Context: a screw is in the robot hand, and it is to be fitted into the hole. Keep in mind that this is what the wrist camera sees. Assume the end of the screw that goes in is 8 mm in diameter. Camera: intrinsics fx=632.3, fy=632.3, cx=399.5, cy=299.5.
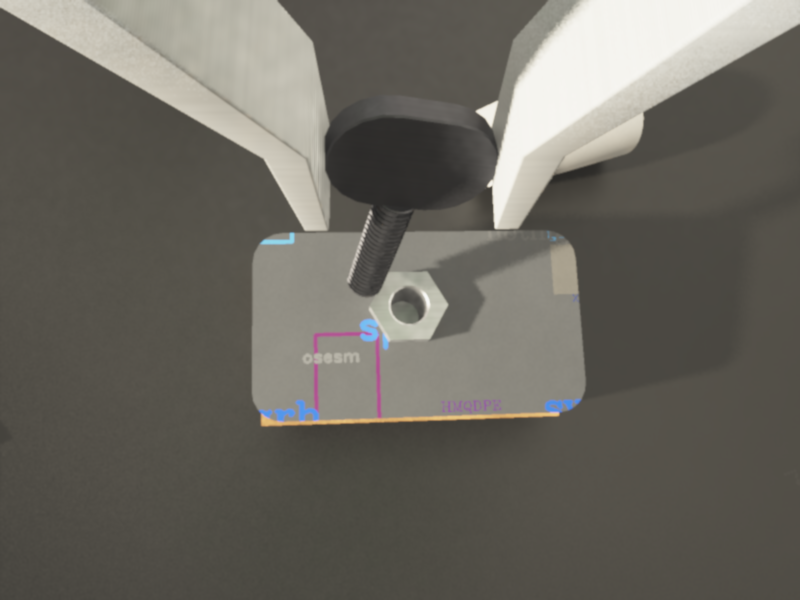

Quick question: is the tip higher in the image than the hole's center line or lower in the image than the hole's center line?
higher
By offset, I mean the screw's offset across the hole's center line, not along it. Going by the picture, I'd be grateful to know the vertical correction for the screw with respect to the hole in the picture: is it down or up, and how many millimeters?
Down, 3.8 mm
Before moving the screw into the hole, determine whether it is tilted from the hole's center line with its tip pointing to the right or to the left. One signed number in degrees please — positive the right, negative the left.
-11
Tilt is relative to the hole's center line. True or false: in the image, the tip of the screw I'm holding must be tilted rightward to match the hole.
True
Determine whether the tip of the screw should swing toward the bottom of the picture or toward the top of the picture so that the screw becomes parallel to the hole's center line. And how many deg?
up, 23 deg
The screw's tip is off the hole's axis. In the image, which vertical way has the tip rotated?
Down
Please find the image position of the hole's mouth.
(409, 305)
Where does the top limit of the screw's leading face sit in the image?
(363, 268)
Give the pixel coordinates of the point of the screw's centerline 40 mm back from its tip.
(415, 148)
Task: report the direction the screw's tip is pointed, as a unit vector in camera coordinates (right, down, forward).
[-0.26, 0.54, 0.80]
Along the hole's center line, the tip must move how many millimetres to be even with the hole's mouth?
Unclear from nearly end-on: roughly 0 to 15 mm. A side view would help.
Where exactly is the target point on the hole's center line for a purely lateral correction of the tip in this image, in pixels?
(411, 301)
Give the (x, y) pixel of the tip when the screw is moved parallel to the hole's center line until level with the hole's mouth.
(364, 288)
